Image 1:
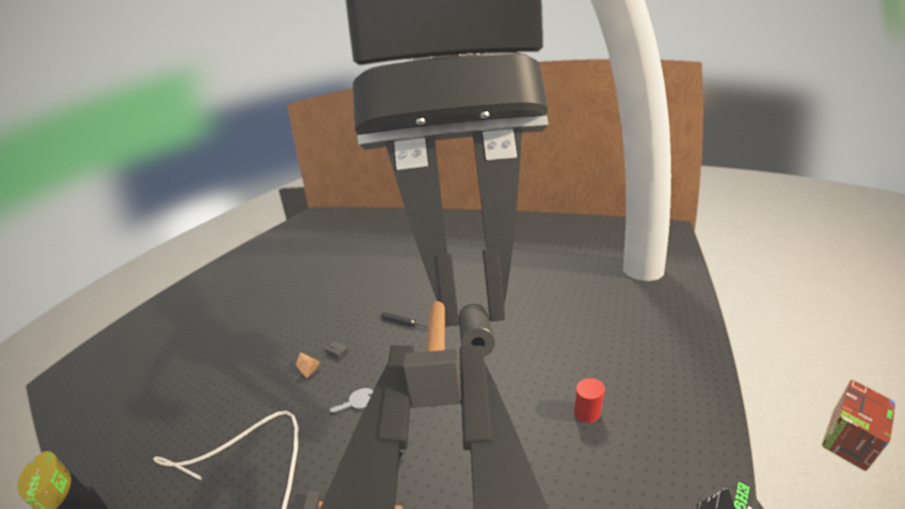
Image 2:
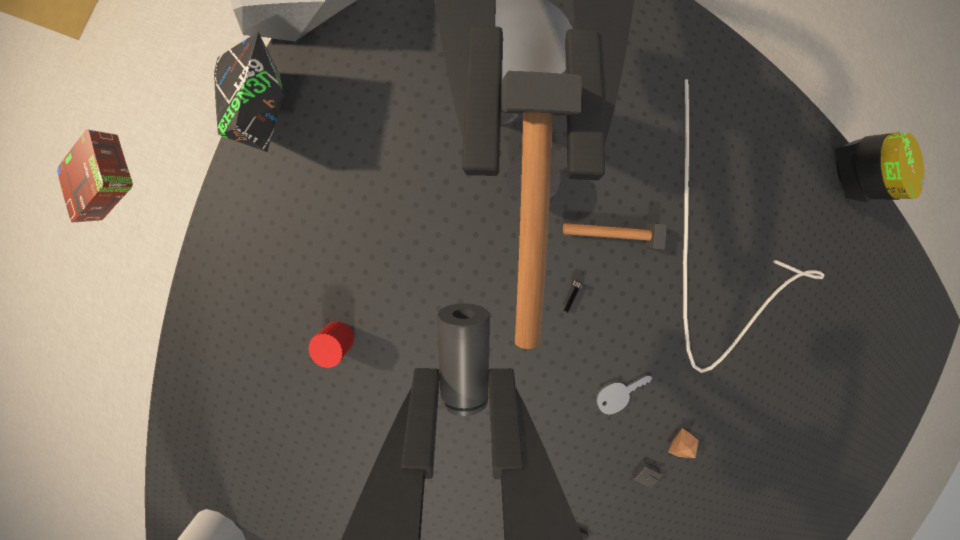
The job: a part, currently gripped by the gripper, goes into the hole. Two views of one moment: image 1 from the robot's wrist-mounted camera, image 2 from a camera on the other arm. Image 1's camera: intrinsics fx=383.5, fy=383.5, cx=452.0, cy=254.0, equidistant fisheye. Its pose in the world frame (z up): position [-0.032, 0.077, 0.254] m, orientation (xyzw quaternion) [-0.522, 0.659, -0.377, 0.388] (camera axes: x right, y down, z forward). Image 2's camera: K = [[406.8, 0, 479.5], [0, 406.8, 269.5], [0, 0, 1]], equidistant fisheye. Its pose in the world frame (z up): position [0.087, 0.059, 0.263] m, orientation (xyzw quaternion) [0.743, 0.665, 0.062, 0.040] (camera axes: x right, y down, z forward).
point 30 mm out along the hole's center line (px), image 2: [462, 223]
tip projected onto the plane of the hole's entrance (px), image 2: [526, 348]
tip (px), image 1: [437, 308]
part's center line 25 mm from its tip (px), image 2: [532, 257]
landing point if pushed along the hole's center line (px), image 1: [437, 306]
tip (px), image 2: [527, 343]
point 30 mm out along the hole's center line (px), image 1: [483, 373]
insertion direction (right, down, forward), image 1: [-0.02, -0.22, 0.98]
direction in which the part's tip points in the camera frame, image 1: [-0.02, -0.22, 0.98]
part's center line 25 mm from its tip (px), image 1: [436, 328]
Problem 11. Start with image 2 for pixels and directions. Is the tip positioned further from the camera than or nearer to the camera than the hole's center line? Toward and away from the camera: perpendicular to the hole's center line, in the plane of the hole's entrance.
nearer
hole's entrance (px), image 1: [478, 343]
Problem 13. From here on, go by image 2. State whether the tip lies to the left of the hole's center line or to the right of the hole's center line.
right
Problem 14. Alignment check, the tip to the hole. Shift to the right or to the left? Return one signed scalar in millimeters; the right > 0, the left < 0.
-19.4
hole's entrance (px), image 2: [463, 313]
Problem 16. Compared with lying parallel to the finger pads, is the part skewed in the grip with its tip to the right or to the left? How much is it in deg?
0 degrees
